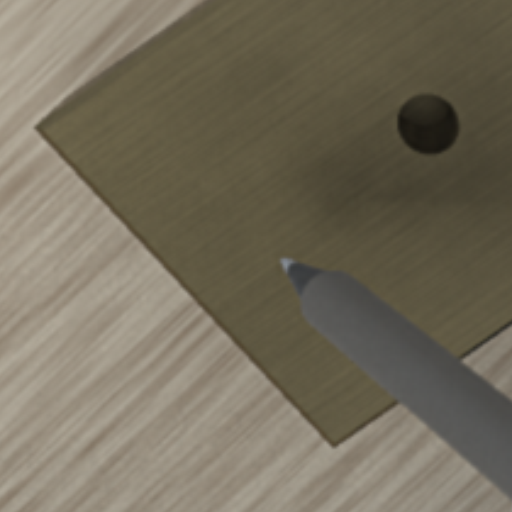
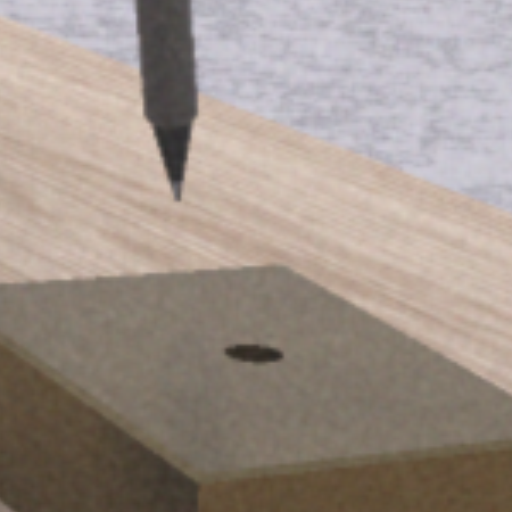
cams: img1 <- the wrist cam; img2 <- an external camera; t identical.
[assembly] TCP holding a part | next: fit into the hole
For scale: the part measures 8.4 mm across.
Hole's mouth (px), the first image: (428, 124)
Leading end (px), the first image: (284, 260)
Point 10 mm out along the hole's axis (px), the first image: (431, 137)
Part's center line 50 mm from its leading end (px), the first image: (446, 395)
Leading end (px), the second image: (177, 199)
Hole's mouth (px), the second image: (254, 353)
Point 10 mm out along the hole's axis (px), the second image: (258, 291)
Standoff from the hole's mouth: 17.4 mm
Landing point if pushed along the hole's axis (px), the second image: (170, 305)
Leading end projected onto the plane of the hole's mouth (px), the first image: (290, 228)
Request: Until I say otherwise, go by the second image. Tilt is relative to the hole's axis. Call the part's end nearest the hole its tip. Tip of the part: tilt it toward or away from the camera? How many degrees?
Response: Toward, 23°
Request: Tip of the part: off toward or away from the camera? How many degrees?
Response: Away, 23°
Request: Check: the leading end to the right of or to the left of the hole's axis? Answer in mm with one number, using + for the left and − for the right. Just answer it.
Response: 13.4
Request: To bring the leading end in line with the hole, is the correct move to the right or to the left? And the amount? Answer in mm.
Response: Right, 13.4 mm
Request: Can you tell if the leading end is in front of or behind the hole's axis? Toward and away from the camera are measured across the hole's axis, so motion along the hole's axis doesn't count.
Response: Behind
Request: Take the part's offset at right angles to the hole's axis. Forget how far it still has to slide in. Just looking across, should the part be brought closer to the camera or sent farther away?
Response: closer
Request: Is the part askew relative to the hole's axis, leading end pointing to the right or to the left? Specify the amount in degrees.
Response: Right, 6°
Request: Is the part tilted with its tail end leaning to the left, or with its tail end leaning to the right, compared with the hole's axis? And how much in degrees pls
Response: Left, 6°
